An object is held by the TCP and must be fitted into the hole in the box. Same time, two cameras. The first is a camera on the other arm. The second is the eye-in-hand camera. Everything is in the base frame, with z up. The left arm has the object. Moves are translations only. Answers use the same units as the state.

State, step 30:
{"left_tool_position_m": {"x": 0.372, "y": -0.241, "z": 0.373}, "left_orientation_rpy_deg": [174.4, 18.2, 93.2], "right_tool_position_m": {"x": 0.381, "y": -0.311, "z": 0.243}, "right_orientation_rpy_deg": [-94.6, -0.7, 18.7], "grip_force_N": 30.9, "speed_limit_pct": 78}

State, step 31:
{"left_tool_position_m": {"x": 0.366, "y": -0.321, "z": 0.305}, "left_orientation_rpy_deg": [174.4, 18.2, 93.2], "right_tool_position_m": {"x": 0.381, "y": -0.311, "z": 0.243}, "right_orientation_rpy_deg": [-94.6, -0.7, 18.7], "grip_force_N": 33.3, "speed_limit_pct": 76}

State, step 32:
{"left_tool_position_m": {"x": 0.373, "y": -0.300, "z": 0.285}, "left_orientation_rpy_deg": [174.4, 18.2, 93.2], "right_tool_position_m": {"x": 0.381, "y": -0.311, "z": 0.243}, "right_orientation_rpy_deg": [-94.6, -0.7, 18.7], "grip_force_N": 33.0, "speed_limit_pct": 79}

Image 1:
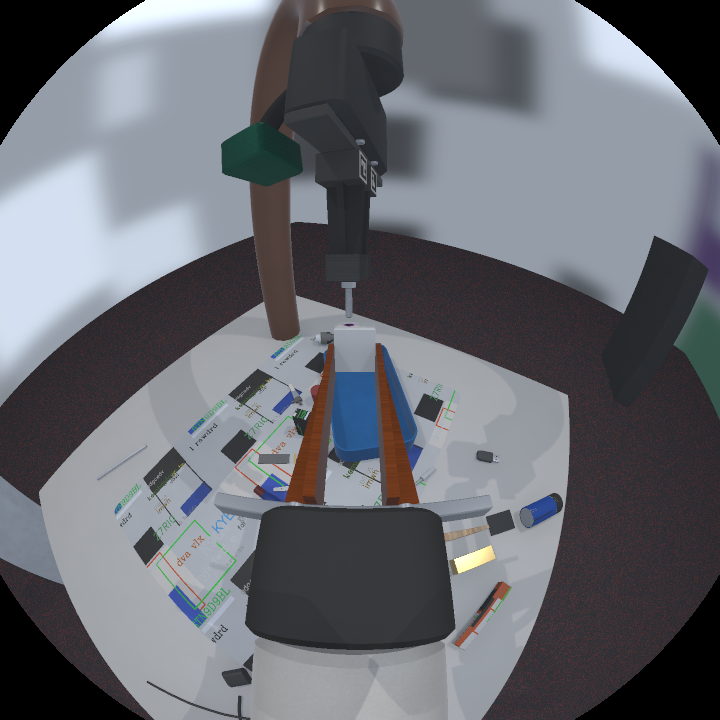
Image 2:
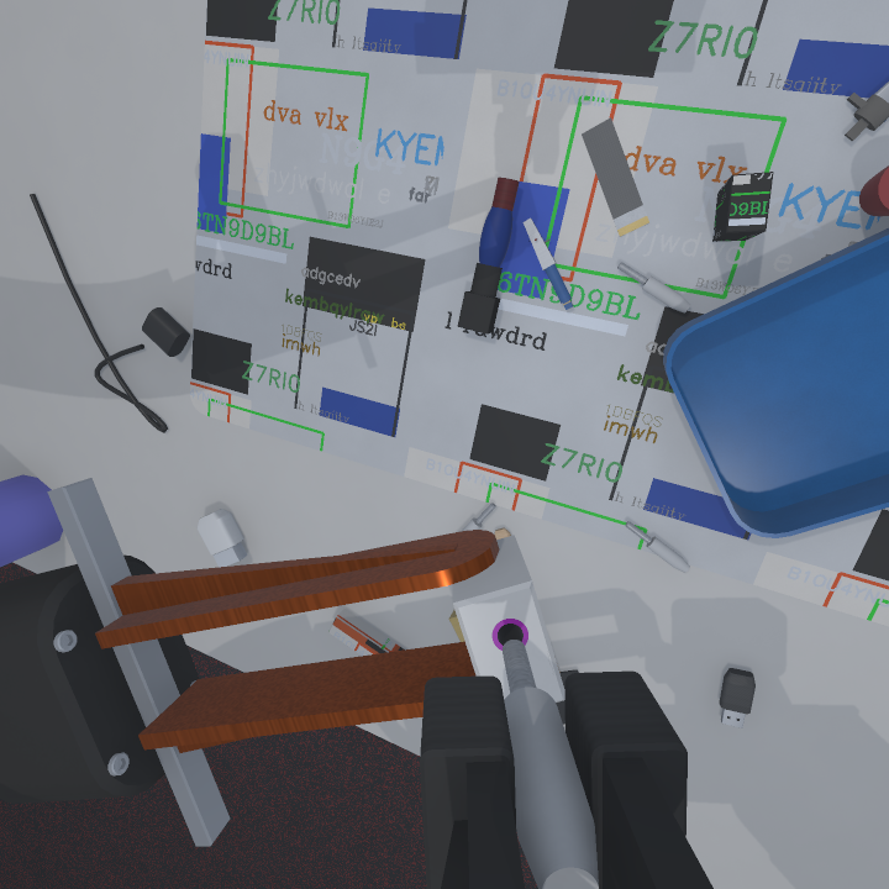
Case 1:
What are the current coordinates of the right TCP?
{"x": 0.381, "y": -0.311, "z": 0.243}
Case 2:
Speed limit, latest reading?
79%
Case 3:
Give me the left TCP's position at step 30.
{"x": 0.372, "y": -0.241, "z": 0.373}
